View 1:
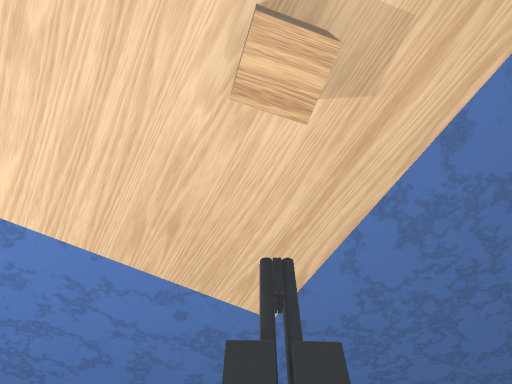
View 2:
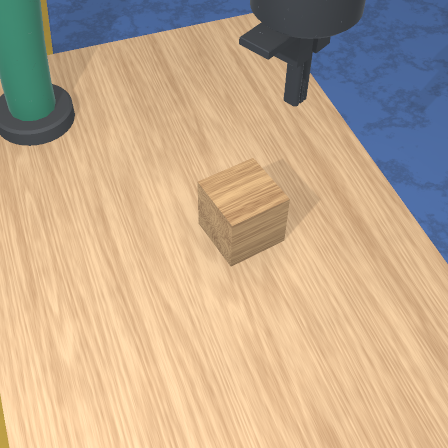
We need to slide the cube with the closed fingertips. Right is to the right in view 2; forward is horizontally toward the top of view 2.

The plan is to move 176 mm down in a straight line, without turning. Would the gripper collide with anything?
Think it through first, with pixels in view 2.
Path of the gripper's tip: (294, 99) to (277, 246)
Height above the table: 206 mm to 29 mm
Nothing is in the way.
Answer: No
